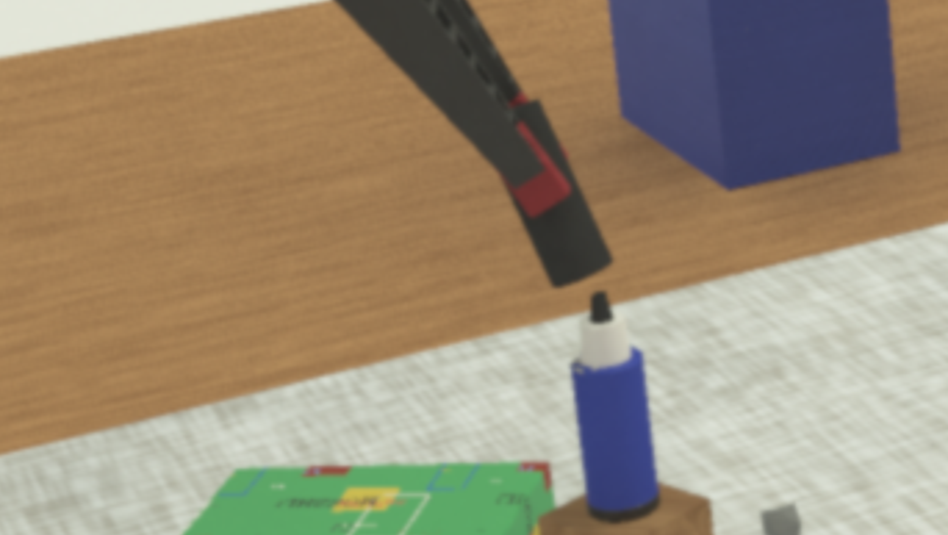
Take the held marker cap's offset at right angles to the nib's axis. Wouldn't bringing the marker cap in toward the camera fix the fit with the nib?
Yes
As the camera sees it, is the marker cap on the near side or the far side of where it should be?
the far side
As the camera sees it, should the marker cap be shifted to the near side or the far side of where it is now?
the near side
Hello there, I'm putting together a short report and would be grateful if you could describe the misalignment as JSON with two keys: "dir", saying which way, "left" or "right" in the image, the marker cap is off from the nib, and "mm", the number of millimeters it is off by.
{"dir": "left", "mm": 3.1}
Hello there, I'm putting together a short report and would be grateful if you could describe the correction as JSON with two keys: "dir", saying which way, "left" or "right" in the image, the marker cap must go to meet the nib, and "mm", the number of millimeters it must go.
{"dir": "right", "mm": 3.1}
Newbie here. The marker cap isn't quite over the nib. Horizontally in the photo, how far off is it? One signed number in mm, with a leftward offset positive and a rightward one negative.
+3.1 mm
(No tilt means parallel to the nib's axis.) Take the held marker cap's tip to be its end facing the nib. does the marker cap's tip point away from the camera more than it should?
no
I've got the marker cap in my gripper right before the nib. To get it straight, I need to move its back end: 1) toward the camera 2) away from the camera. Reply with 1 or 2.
1
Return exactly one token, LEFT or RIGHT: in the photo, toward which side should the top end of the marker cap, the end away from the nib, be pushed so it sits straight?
RIGHT
